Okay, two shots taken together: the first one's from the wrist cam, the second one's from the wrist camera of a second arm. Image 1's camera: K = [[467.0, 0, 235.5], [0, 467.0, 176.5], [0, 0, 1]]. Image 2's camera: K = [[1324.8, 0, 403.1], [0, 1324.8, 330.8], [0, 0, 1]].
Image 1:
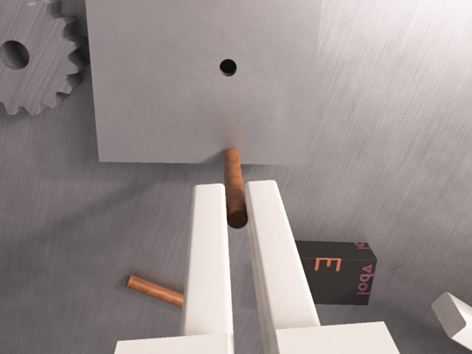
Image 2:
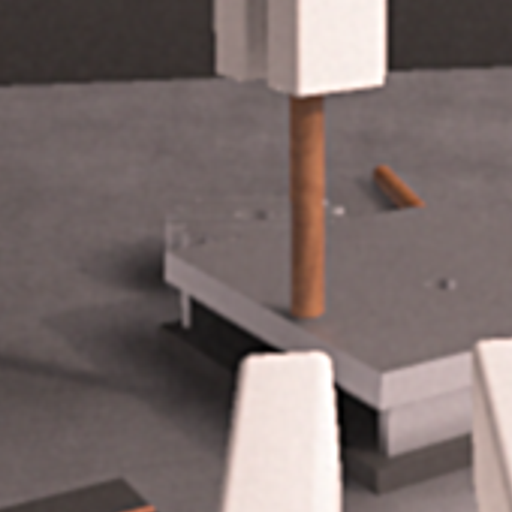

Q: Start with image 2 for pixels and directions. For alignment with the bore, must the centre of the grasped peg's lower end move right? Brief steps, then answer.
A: Tip at (307, 312), bore at (442, 284)
Gap along the axis ≈ 1.1 mm
Pushed straight in, it lands at (307, 317)
Its miss has a component of 134.4 px left
Scale that way ≈ 4.3 px/mm
Offset = 134.4 / 4.3 = 31.3 mm
=> yes
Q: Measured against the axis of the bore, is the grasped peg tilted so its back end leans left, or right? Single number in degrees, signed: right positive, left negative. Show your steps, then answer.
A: Tip at (307, 312)
30 mm back along its center line: (306, 182)
If it were straight, that would be at (306, 182)
The difference has a component of 0.0 px left
At about 4.66 px/mm, that's 0.0 / 4.66 = 0.0 mm
Its back end leans asin(0.0 / 30) = 0° that way
=> 0
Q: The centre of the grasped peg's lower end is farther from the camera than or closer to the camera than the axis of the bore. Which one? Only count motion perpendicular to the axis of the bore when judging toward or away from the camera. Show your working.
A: Tip at (307, 312), bore at (442, 284)
Gap along the axis ≈ 1.1 mm
Pushed straight in, it lands at (307, 317)
Its miss has a component of 36.0 px closer to the camera
Scale that way ≈ 1.45 px/mm
Offset = 36.0 / 1.45 = 24.8 mm
=> closer
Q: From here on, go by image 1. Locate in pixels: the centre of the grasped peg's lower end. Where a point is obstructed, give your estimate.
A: (230, 155)
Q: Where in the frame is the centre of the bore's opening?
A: (228, 67)
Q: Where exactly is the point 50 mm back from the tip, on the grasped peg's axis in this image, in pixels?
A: (235, 202)
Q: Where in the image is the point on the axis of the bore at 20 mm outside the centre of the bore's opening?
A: (229, 76)
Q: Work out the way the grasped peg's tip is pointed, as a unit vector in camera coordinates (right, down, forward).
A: [-0.05, -0.39, 0.92]
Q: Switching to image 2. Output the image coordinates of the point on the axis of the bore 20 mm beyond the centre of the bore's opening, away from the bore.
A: (445, 203)
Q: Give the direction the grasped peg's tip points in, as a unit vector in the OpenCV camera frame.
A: [-0.02, 0.93, 0.36]
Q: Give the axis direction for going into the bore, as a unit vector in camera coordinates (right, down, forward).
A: [-0.02, 0.93, 0.36]
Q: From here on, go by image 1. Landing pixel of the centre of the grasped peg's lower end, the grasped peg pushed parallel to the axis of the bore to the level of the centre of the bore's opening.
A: (230, 154)
